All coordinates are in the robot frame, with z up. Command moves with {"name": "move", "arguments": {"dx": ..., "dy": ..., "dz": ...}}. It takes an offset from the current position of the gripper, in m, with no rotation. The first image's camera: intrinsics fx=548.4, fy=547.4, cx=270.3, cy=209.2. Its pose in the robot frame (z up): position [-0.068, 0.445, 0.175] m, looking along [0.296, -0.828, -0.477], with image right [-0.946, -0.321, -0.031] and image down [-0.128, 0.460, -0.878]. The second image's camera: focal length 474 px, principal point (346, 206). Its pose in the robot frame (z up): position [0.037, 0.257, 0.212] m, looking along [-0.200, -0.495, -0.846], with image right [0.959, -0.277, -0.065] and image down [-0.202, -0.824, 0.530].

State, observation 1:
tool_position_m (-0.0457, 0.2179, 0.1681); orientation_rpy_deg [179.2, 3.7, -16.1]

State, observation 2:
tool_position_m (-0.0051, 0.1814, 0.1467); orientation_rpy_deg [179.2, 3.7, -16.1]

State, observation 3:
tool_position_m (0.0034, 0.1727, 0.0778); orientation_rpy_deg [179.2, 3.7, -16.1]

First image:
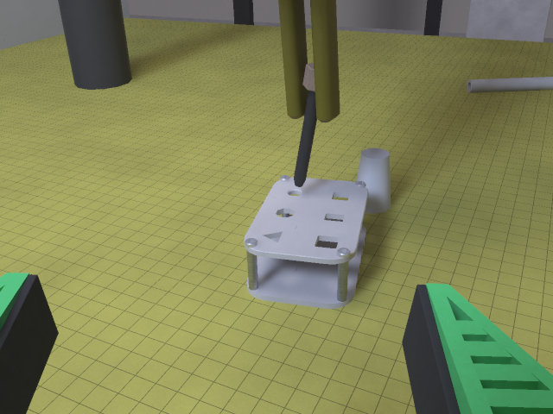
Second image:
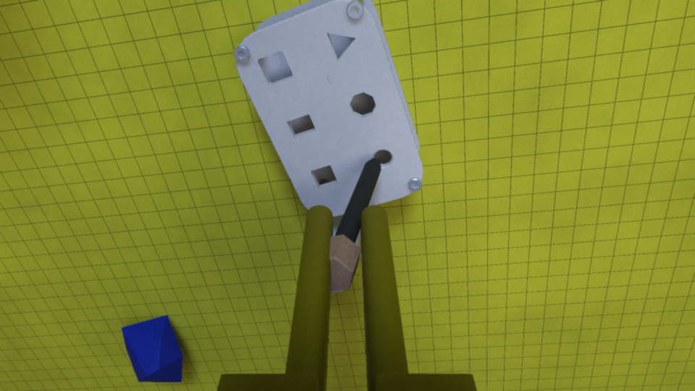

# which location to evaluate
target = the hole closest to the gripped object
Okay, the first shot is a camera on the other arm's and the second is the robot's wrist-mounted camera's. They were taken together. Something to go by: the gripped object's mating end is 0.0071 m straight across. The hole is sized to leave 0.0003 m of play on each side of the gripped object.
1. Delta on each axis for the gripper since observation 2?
(0.0085, -0.0087, -0.0689)
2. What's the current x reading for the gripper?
0.0034
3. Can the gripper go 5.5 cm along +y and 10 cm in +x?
{"name": "move", "arguments": {"dx": 0.1000, "dy": 0.0550, "dz": 0.0000}}
